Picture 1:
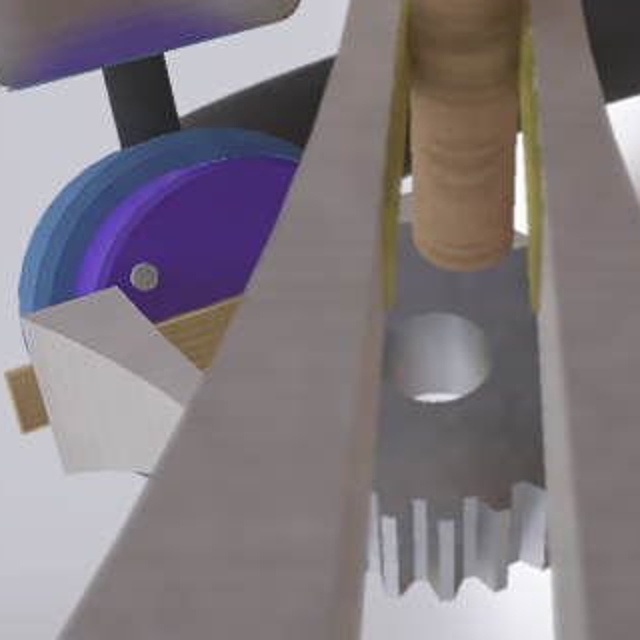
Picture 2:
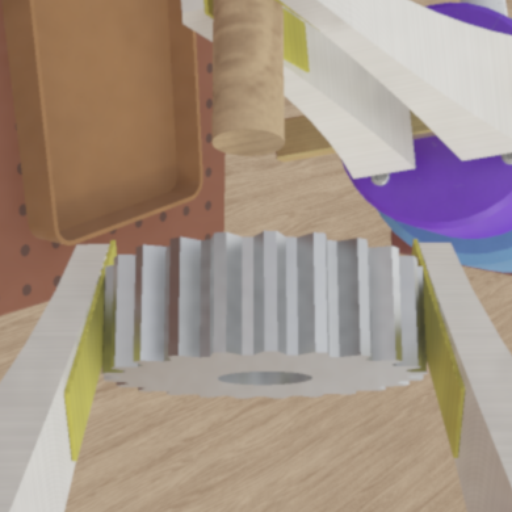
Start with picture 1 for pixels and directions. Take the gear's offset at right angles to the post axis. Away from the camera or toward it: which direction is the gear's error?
Away from the camera.
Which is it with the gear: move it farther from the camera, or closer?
Move it closer to the camera, 1 mm.
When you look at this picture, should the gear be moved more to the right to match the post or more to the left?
right
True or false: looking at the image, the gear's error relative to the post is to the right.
False
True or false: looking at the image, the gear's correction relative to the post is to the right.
True
